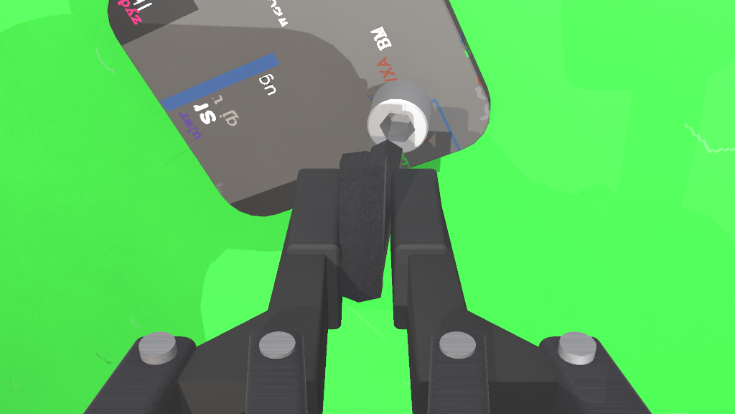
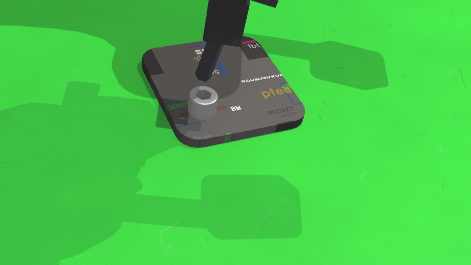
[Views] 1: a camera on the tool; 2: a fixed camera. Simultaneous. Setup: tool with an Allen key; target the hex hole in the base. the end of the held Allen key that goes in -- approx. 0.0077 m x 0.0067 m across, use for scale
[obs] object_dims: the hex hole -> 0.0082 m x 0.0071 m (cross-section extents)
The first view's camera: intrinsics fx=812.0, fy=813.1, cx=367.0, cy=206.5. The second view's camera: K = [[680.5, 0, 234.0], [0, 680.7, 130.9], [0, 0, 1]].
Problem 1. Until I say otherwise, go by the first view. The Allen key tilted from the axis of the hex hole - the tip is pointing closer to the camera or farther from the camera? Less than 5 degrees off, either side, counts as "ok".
farther

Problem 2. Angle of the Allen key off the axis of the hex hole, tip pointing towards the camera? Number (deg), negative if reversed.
-11

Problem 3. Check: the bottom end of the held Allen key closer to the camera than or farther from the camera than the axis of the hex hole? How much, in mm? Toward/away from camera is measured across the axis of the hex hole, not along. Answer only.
farther, 1.8 mm

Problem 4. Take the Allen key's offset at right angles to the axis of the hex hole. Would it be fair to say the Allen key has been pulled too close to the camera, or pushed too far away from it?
pushed

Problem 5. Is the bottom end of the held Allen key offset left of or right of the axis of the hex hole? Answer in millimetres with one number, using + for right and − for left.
-0.9
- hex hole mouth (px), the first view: [397, 127]
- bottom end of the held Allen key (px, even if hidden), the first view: [387, 155]
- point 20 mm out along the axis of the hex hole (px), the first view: [386, 174]
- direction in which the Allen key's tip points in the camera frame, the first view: [0.10, -0.40, 0.91]
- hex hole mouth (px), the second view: [203, 94]
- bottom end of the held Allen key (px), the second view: [202, 76]
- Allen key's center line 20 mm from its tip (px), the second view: [214, 45]
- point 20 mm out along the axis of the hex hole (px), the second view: [207, 61]
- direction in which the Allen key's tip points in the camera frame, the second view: [-0.30, 0.67, 0.68]
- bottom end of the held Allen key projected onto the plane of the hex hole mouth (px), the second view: [200, 92]
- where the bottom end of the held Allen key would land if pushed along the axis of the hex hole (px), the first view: [392, 133]

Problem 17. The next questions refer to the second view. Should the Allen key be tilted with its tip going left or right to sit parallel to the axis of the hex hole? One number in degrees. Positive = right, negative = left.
11

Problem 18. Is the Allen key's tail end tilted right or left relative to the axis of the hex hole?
right

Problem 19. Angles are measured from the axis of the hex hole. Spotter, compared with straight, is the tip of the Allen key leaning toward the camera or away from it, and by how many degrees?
Away from the camera, 2°

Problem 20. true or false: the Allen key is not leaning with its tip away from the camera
false
